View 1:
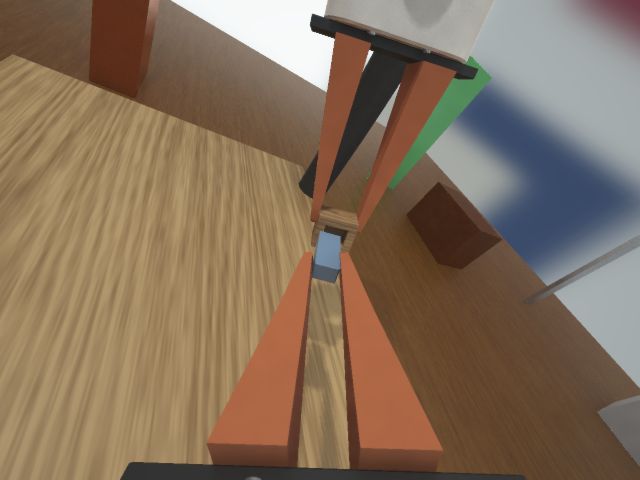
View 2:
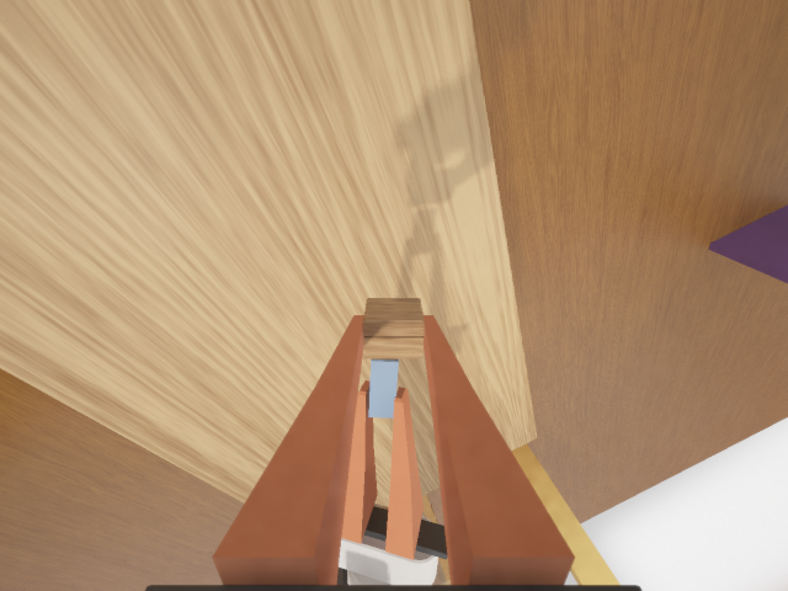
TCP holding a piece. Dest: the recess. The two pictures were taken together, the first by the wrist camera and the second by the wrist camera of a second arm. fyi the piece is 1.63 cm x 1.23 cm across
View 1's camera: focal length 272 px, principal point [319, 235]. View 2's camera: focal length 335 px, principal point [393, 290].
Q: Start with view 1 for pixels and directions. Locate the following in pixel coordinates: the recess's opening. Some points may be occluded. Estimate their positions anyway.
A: [334, 236]
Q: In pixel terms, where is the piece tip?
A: [328, 239]
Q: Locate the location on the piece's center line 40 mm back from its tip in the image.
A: [325, 269]
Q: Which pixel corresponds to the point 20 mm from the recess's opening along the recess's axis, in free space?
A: [334, 250]
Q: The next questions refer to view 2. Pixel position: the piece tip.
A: [385, 354]
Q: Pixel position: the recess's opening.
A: [393, 344]
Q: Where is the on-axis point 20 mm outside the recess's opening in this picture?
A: [393, 371]
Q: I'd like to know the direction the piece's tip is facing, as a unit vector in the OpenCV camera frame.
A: [0.06, -0.91, -0.41]
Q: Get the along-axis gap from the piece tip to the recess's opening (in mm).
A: 7.5 mm
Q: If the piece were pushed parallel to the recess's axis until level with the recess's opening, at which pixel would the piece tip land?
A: [385, 344]
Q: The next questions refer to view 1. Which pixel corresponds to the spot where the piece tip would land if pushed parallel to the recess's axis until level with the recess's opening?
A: [328, 235]
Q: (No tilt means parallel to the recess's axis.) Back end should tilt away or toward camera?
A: away
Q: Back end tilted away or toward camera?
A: toward
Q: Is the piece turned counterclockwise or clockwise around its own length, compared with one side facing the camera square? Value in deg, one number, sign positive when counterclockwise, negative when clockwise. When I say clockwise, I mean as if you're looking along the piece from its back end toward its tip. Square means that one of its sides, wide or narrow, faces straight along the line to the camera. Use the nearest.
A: -11
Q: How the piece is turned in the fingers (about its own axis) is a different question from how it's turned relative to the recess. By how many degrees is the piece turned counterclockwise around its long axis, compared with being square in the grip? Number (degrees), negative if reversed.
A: -15
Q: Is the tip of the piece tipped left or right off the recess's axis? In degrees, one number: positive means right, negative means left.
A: +3
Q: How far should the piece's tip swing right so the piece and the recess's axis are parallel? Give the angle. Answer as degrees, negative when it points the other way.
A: -3
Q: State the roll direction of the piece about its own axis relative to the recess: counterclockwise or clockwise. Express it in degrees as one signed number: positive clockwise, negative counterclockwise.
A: 0
